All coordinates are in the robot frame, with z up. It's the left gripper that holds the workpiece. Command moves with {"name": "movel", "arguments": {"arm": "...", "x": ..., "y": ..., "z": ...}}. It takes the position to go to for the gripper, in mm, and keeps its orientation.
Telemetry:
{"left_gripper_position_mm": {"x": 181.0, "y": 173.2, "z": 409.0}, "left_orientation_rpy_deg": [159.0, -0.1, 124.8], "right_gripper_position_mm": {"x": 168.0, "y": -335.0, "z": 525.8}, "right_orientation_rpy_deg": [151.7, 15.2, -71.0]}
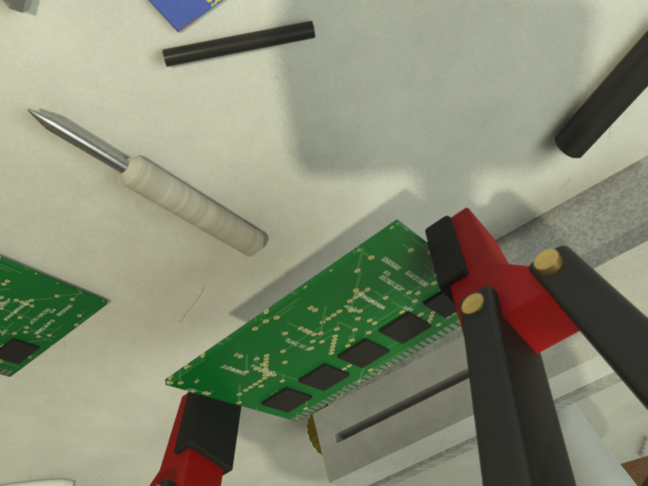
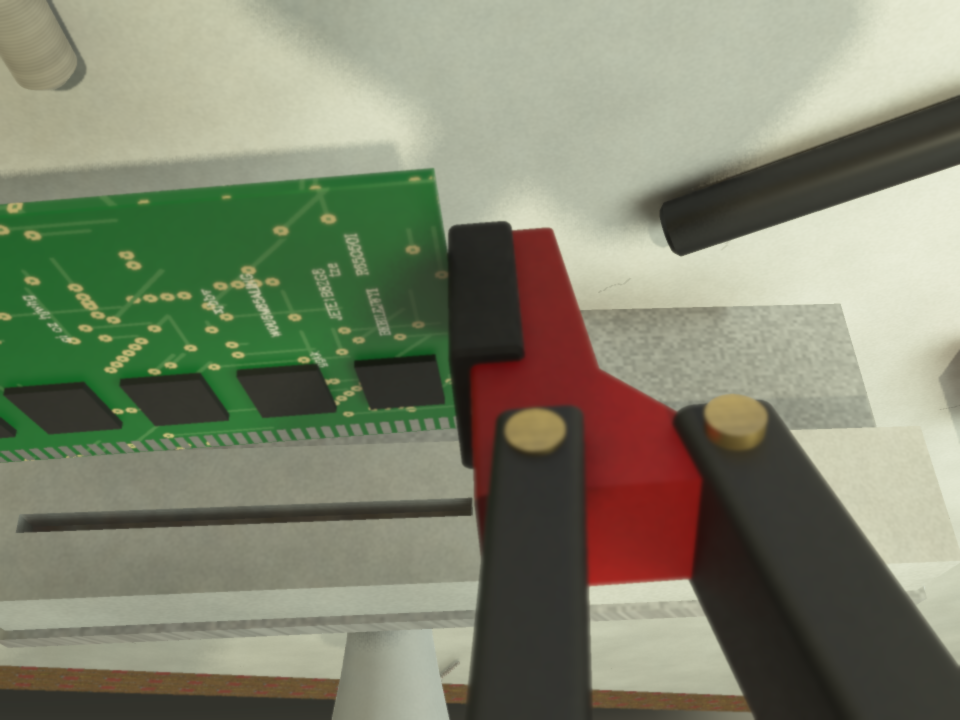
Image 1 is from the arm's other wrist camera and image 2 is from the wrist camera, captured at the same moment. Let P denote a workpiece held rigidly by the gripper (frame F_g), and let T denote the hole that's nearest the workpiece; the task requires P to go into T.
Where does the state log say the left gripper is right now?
{"x": 181.0, "y": 173.2, "z": 409.0}
